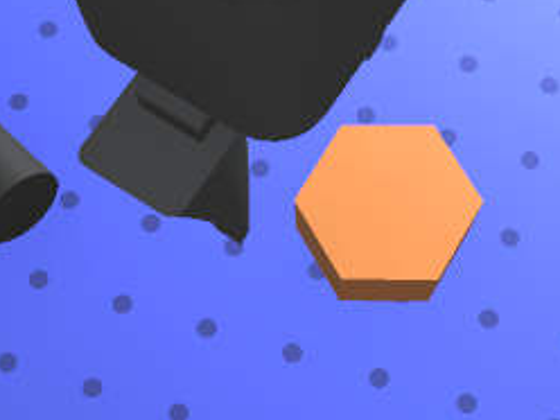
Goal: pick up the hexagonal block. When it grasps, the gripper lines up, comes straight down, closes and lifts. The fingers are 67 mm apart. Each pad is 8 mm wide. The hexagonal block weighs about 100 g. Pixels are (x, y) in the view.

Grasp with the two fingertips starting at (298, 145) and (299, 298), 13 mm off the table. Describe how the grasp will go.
It slips out as the fingers close.
